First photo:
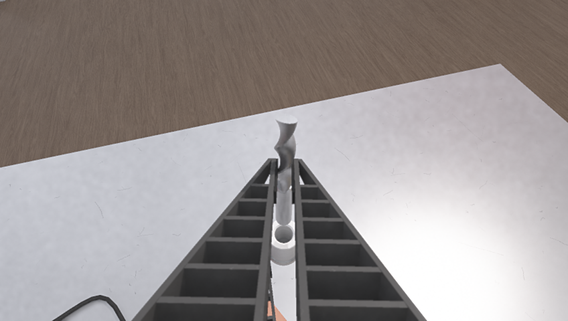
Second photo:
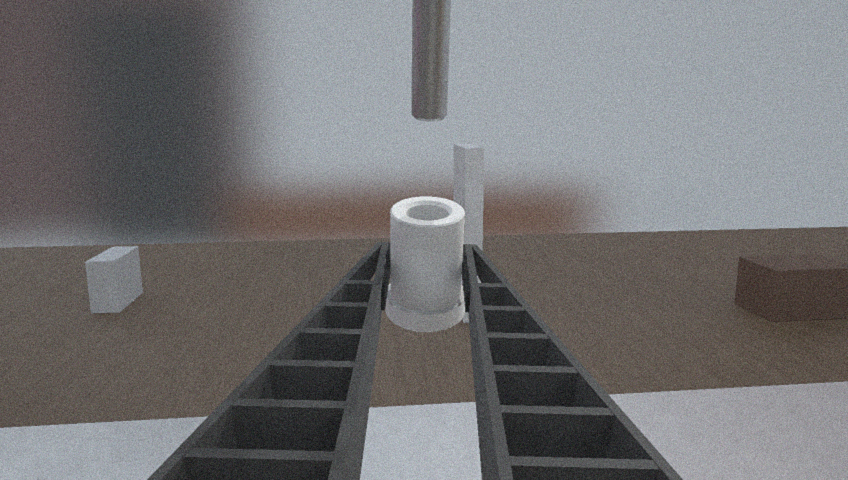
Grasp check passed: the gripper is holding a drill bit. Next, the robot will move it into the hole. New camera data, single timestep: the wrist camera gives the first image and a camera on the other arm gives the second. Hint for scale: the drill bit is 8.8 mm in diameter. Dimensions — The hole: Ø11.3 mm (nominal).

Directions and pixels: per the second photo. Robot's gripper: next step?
It's lined up and straight, so slide it straight in.
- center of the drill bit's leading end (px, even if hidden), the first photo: (283, 218)
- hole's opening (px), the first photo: (283, 233)
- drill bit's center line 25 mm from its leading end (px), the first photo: (284, 200)
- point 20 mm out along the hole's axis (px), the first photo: (283, 222)
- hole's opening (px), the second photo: (427, 210)
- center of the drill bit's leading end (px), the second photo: (429, 117)
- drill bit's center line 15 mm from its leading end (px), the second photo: (430, 54)
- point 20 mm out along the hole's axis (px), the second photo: (429, 136)
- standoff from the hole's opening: 24.5 mm
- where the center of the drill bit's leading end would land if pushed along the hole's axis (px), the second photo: (427, 209)
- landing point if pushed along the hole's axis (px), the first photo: (283, 233)
